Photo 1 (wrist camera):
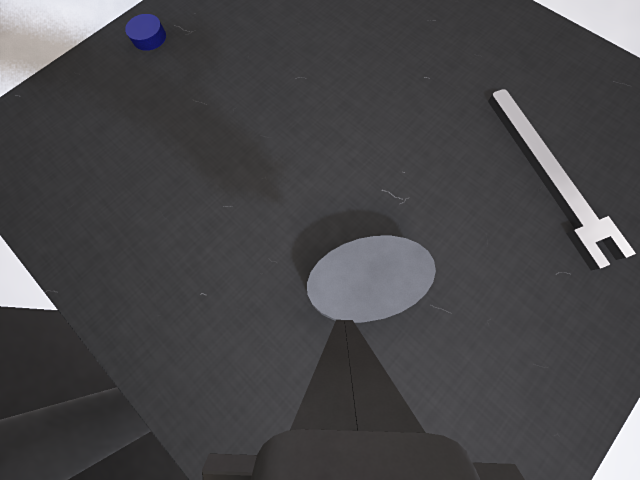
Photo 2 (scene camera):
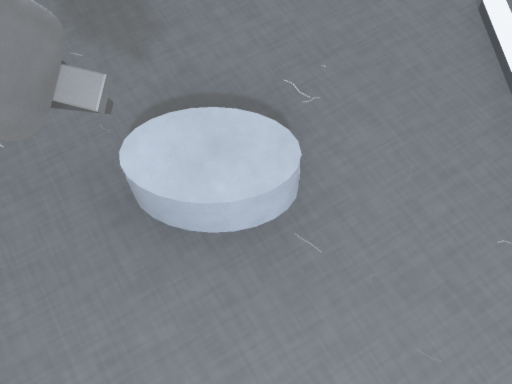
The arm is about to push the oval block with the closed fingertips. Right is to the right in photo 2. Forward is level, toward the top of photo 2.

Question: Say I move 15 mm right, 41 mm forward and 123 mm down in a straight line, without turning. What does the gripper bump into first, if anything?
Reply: The oval block
